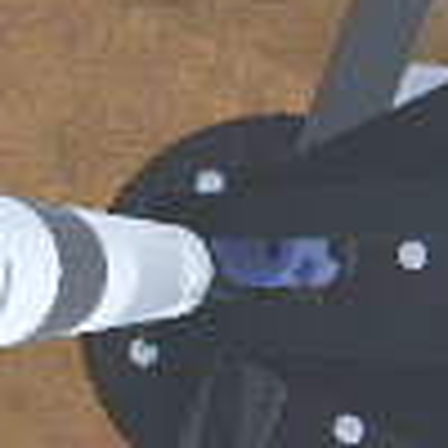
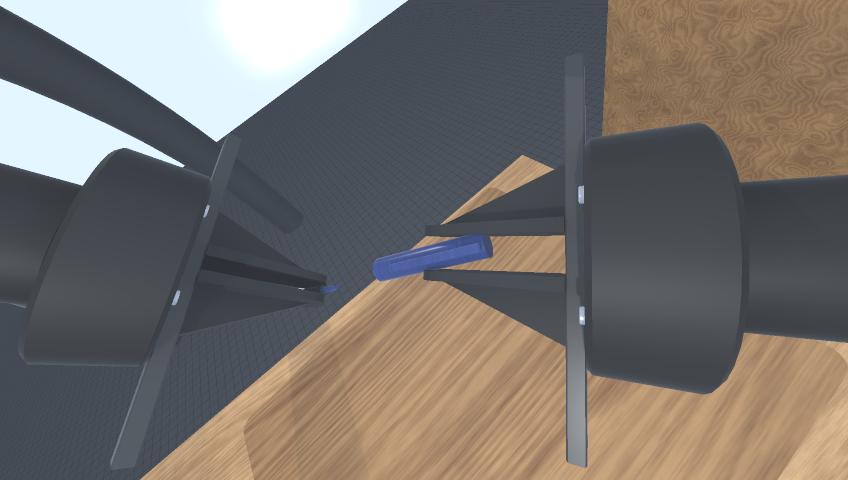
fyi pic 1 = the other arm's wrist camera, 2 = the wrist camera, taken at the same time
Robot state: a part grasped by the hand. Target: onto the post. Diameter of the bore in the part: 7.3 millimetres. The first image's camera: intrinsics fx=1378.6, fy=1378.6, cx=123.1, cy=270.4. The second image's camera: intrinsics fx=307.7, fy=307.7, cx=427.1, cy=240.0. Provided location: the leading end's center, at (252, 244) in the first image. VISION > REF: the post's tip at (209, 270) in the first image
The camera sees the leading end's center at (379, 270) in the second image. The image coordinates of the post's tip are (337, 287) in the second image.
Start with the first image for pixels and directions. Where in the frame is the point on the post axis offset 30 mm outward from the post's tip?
(247, 270)
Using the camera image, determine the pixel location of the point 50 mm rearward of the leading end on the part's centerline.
(293, 250)
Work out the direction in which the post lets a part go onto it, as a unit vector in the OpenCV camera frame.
[-0.22, 0.00, -0.98]
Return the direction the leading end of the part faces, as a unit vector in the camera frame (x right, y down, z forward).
[-0.22, 0.00, -0.98]
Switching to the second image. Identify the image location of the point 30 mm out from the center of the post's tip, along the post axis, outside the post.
(385, 276)
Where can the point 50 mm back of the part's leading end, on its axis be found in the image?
(482, 245)
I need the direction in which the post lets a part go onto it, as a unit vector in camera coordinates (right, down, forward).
[-0.86, 0.23, 0.45]
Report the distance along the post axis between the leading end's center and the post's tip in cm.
2.8 cm
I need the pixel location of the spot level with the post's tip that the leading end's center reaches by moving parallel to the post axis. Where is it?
(336, 280)
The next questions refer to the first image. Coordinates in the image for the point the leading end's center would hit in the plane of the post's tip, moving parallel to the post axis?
(219, 239)
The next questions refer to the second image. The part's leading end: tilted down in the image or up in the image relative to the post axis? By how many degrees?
0°
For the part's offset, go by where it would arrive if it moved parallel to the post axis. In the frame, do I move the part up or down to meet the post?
down
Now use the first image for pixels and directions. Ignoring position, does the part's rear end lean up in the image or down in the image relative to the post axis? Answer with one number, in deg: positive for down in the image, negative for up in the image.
0
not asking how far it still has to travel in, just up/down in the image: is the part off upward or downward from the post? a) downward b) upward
b
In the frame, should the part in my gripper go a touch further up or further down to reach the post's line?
down
